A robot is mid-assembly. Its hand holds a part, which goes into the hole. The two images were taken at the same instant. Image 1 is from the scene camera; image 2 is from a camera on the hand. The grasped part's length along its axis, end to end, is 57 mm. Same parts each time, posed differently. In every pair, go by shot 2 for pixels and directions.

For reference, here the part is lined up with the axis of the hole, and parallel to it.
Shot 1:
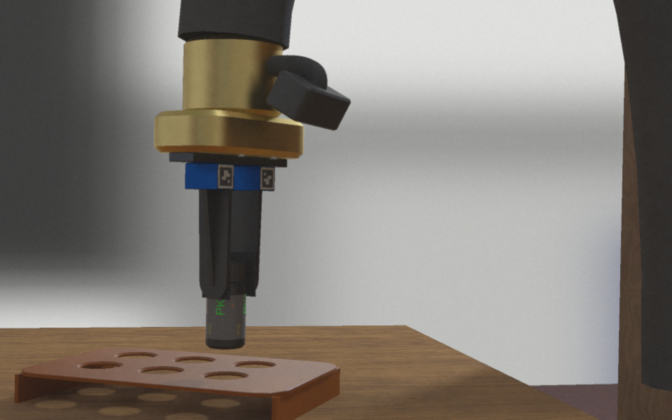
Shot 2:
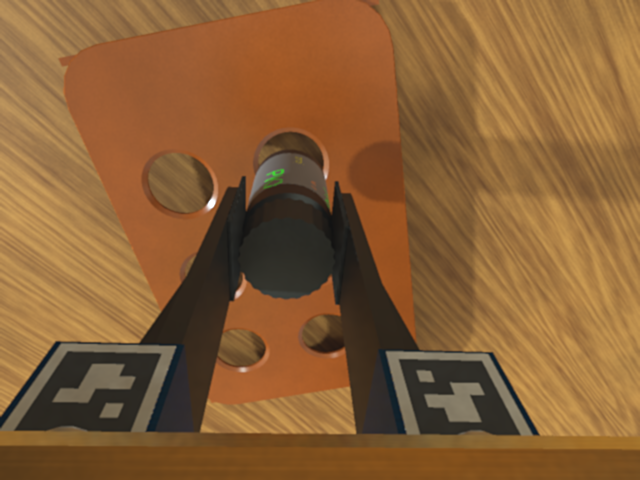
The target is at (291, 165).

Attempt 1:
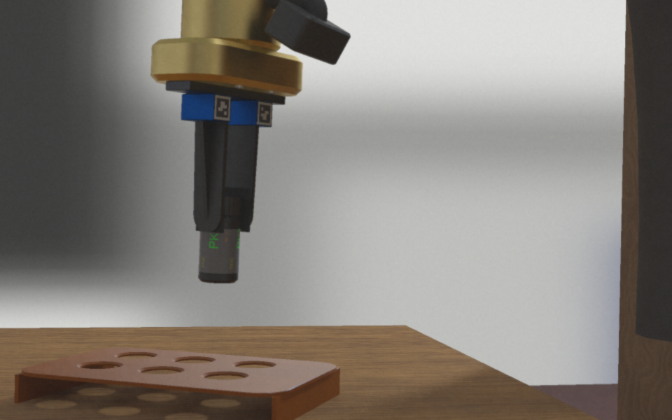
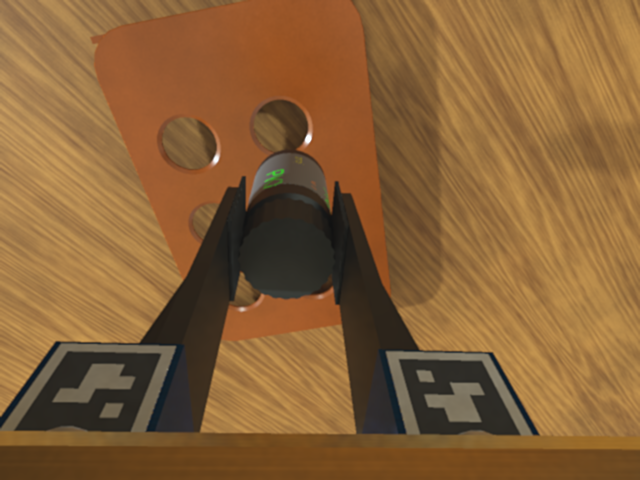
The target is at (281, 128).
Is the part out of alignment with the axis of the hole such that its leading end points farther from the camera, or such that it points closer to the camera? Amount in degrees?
2° farther

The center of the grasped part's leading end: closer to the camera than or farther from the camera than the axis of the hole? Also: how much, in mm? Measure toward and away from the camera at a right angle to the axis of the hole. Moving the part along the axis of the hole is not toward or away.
2 mm farther
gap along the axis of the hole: 63 mm

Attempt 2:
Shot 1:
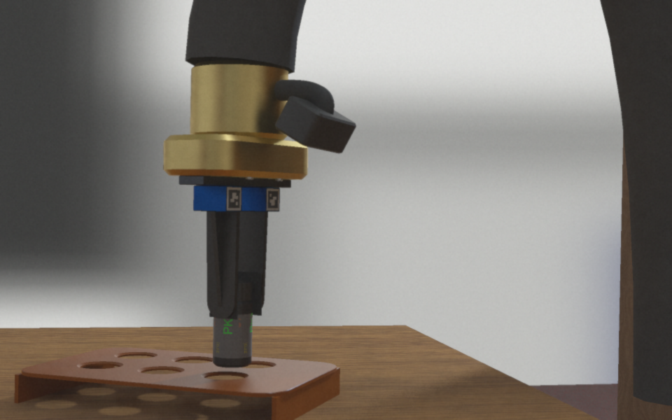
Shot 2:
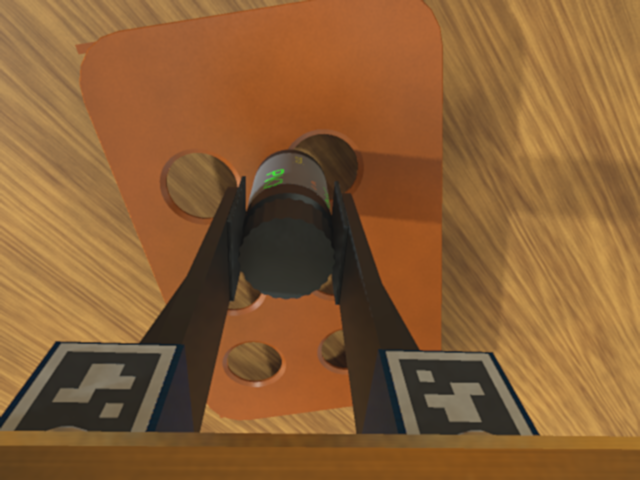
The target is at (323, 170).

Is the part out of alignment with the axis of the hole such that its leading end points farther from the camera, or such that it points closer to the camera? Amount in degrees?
0°

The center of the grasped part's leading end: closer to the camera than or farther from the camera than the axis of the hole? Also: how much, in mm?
2 mm farther

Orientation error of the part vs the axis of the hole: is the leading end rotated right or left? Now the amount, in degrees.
0°
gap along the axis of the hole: 5 mm

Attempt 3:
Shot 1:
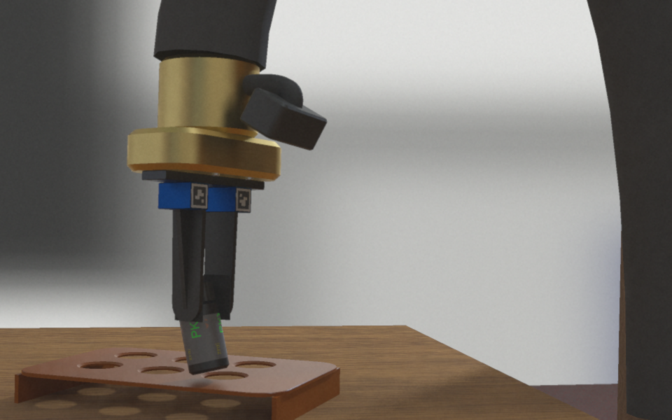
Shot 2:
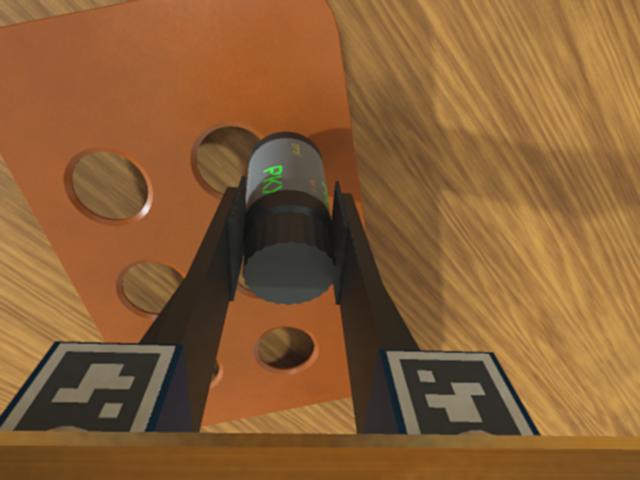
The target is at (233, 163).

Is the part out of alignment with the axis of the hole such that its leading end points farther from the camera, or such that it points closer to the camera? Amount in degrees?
15° closer

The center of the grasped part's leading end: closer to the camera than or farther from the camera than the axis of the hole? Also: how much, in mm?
6 mm closer

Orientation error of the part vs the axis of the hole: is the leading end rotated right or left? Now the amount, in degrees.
2° left
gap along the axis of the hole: 6 mm

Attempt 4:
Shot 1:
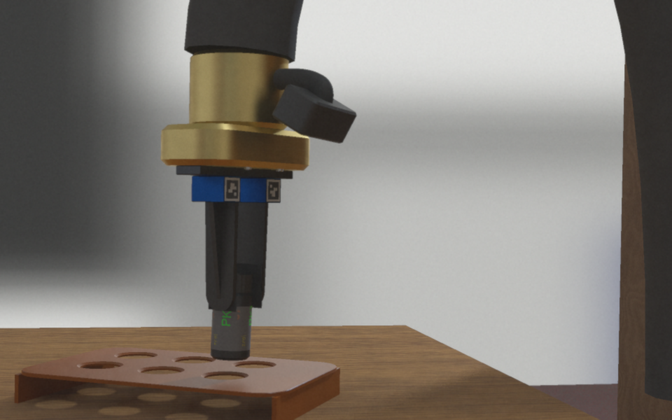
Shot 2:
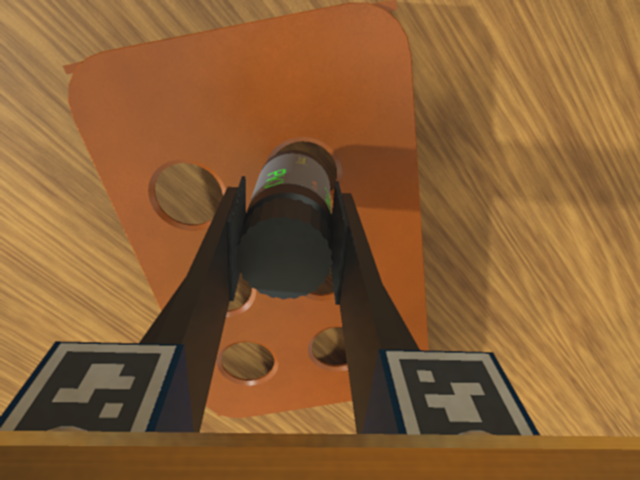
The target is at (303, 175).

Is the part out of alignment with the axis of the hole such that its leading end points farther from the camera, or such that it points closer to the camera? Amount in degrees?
0°

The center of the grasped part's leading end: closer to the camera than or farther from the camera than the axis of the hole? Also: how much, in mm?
1 mm closer

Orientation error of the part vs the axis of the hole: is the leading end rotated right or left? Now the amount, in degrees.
2° right
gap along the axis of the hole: 11 mm

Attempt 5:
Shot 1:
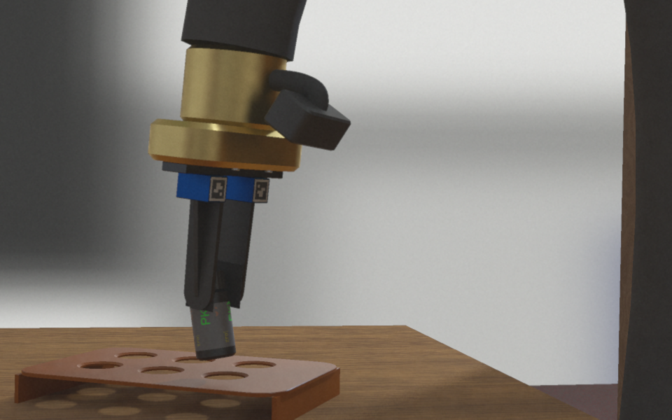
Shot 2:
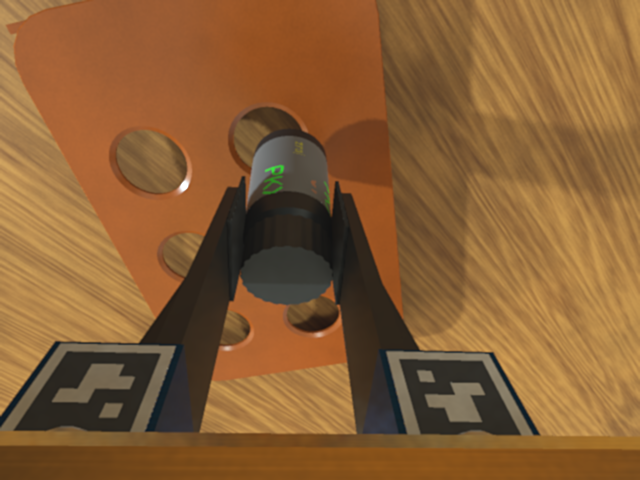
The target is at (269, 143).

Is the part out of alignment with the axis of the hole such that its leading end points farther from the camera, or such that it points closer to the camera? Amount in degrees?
11° closer

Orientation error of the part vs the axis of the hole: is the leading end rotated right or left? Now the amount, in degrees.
1° left
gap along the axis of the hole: 13 mm
